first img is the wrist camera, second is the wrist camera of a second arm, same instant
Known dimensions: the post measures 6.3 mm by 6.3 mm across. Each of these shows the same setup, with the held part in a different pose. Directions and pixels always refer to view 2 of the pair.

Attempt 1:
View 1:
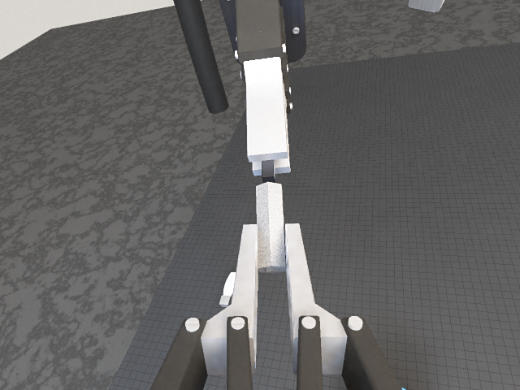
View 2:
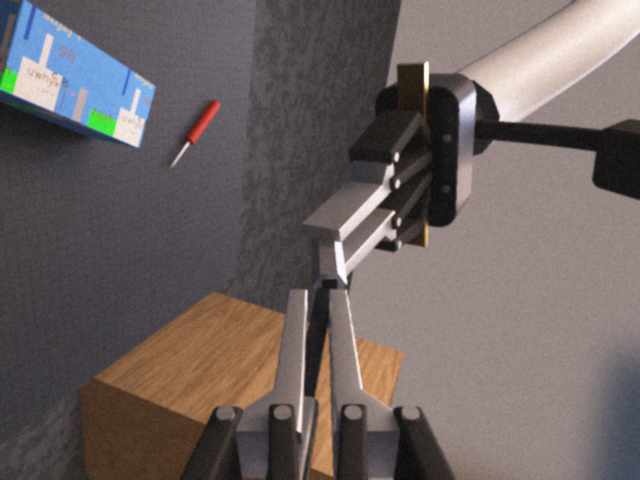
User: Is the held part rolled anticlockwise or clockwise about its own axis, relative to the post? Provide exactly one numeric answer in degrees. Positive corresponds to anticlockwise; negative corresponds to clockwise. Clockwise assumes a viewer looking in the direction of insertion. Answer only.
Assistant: -2
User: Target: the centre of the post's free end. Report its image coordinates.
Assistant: (324, 294)
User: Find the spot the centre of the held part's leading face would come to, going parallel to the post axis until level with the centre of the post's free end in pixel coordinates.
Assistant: (327, 293)
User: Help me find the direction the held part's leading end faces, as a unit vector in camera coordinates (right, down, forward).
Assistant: [0.02, 0.51, -0.86]

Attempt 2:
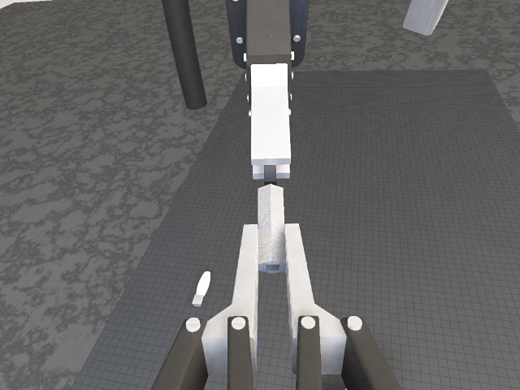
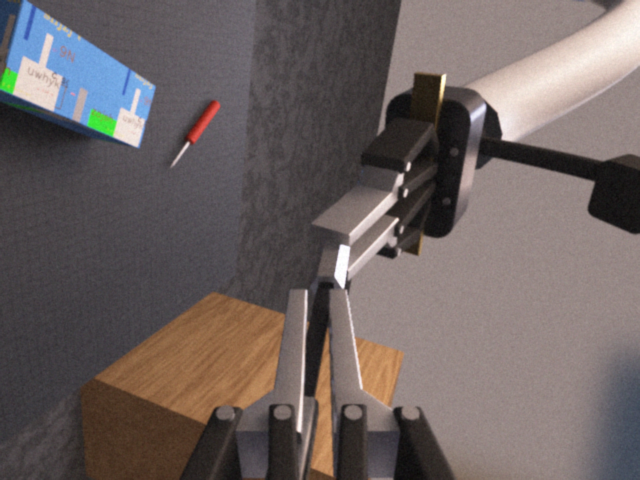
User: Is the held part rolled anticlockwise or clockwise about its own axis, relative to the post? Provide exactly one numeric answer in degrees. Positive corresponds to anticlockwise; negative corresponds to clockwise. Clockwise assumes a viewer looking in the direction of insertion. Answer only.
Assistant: 0
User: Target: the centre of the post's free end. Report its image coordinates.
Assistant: (324, 294)
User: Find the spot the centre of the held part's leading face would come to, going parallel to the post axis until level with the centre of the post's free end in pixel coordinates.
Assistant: (324, 294)
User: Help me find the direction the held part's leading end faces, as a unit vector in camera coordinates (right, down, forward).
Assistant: [-0.14, 0.50, -0.85]
